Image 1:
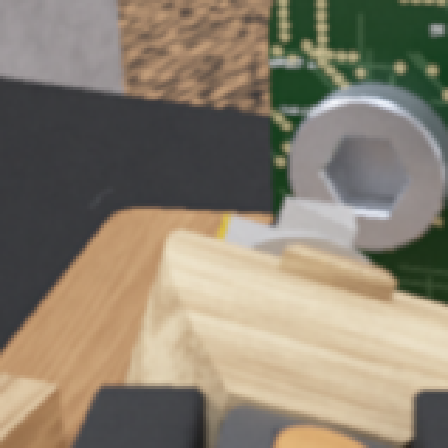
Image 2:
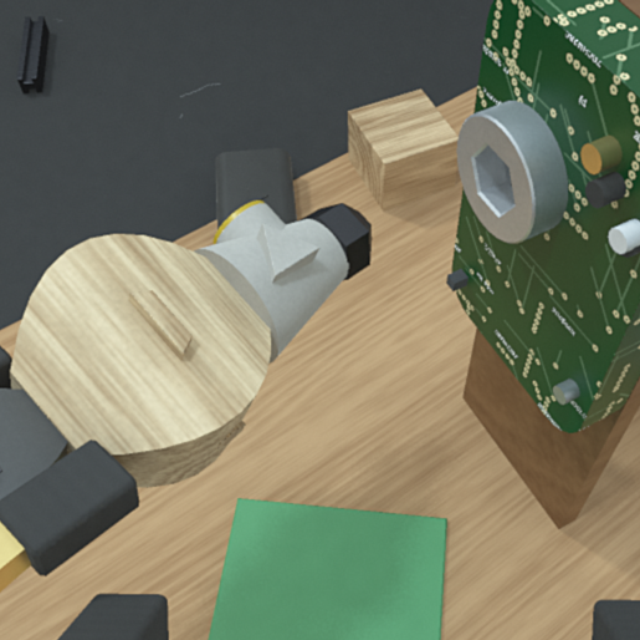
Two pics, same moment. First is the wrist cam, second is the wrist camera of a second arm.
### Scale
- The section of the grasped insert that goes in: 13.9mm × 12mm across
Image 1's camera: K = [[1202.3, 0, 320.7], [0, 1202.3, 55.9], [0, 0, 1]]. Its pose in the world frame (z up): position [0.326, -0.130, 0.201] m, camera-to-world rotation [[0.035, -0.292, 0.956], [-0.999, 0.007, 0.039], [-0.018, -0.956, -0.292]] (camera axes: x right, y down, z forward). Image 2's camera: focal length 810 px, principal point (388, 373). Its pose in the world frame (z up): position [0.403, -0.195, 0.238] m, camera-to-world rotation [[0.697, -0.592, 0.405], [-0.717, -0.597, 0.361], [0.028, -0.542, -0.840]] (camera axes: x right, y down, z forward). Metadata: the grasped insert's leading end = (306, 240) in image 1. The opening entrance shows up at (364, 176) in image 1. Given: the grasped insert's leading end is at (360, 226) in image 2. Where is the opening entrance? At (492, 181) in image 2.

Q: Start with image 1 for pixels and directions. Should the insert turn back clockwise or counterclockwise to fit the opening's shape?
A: counterclockwise

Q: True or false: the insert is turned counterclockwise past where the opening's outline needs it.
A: False

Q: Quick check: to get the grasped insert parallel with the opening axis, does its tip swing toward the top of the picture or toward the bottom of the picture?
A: Up

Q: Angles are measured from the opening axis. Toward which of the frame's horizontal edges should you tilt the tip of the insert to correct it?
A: Toward the top edge

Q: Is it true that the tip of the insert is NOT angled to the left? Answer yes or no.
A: no

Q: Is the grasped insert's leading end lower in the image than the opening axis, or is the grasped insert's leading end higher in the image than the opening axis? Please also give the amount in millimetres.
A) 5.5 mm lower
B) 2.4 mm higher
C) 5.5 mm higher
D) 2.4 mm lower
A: B

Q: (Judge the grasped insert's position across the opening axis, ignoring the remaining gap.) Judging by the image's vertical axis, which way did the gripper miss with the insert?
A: Up
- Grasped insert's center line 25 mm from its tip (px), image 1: (304, 303)
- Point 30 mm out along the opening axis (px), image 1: (305, 258)
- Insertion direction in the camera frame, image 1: [0.30, -0.28, 0.91]
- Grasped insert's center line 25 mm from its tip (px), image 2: (258, 291)
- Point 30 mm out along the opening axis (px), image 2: (358, 236)
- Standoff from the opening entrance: 29.6 mm
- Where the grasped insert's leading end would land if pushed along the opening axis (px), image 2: (494, 171)
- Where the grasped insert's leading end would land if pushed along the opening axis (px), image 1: (364, 162)

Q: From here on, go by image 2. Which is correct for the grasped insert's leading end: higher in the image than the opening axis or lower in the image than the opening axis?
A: Higher

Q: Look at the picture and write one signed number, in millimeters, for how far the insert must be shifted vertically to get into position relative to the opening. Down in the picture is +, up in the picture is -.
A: +1.5 mm

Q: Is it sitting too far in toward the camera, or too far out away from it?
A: Too far in toward the camera

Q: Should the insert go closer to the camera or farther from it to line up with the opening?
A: Farther

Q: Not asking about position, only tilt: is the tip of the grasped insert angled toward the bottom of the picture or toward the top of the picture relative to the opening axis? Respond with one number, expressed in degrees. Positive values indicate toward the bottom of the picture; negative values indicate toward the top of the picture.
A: -8.0
